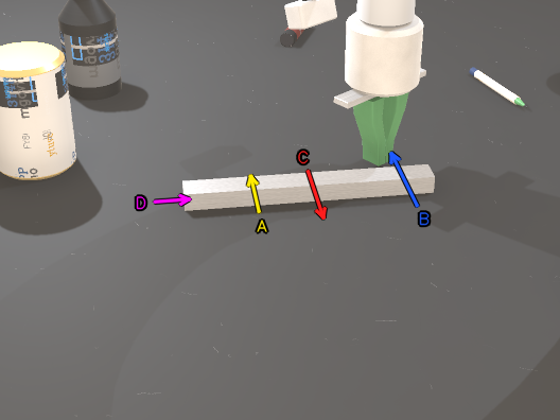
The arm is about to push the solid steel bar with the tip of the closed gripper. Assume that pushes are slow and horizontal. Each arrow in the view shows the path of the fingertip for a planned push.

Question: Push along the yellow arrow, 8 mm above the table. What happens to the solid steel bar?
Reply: It slides, and turns clockwise by about 25° (seen from above).
